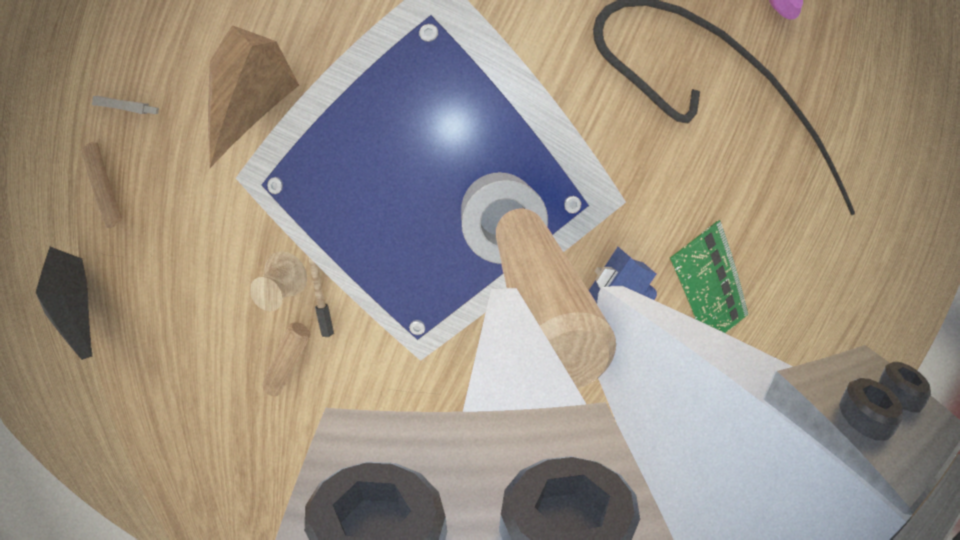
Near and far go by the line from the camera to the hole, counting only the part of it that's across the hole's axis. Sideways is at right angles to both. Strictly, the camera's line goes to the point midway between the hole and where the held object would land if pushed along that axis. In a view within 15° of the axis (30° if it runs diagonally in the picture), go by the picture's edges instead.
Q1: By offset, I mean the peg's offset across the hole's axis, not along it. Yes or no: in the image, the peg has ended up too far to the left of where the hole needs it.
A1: No
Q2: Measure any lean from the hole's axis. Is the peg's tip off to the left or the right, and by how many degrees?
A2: The right, 2°
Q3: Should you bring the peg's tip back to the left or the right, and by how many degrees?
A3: The left, 2°
